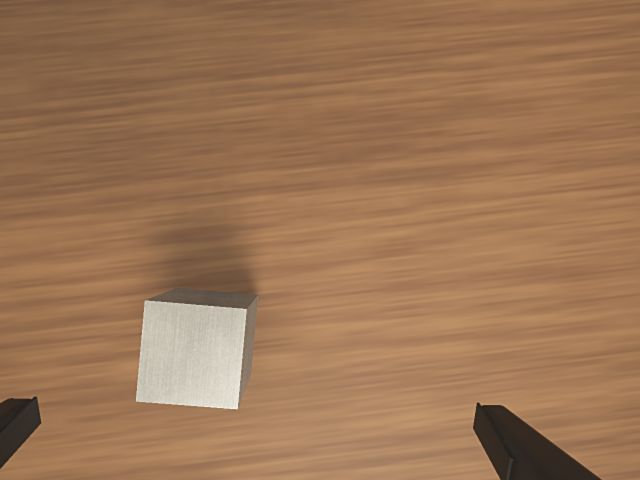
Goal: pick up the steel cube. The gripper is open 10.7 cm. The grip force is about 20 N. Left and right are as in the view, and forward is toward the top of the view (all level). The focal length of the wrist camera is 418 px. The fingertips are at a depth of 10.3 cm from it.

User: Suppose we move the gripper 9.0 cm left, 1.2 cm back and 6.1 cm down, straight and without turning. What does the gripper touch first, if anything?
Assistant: The steel cube

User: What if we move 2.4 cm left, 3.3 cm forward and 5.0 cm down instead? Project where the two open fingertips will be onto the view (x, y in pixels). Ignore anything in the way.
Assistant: [59, 260] and [355, 268]

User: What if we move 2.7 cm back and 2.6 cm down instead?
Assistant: [93, 461] and [441, 465]

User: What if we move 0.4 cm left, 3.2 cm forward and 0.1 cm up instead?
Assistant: [19, 277] and [459, 287]
